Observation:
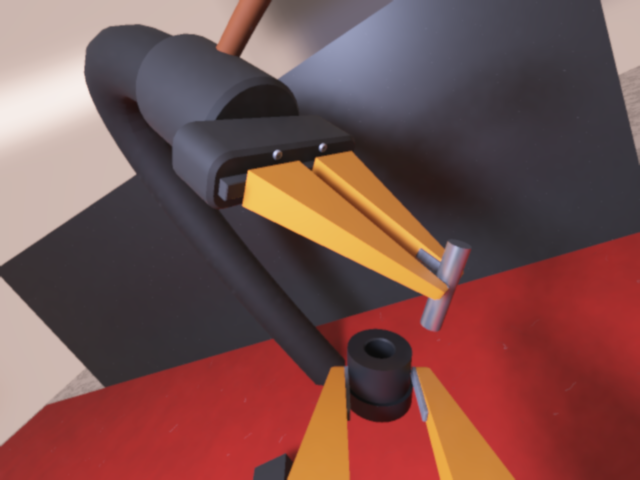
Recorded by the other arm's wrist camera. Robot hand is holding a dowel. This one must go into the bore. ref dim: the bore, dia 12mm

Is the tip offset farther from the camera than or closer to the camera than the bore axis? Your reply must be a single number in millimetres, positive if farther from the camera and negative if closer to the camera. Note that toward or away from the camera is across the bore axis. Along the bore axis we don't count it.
20.8
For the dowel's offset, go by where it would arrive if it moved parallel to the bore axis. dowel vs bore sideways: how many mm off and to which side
20.7 mm, right
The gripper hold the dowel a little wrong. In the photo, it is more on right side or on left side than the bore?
Right side
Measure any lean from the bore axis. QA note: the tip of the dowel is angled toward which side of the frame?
Left
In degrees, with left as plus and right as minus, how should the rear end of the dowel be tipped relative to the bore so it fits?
+11°
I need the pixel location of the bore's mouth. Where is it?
(379, 347)
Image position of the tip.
(430, 324)
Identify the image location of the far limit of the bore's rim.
(381, 339)
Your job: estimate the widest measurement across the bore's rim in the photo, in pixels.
29 px
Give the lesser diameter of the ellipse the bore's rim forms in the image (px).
18 px
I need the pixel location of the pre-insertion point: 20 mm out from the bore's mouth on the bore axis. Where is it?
(381, 305)
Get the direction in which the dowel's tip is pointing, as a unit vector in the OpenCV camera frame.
[-0.18, 0.92, 0.36]
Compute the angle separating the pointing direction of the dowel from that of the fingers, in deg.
76 degrees
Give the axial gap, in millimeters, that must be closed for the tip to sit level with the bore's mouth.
1.1 mm
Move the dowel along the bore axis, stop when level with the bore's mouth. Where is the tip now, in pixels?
(430, 326)
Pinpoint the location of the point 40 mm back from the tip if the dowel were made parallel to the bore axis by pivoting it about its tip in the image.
(439, 242)
